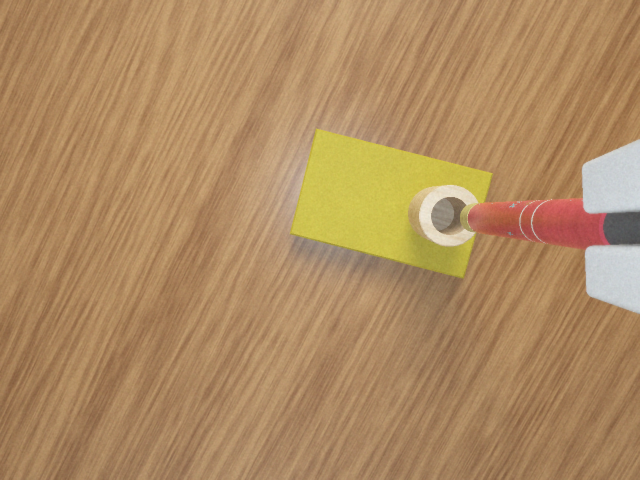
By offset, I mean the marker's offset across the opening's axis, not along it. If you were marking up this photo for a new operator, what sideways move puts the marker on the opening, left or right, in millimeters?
Left, 7 mm
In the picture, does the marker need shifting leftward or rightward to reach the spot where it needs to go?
It needs shifting leftward.
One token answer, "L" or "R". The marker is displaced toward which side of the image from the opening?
R
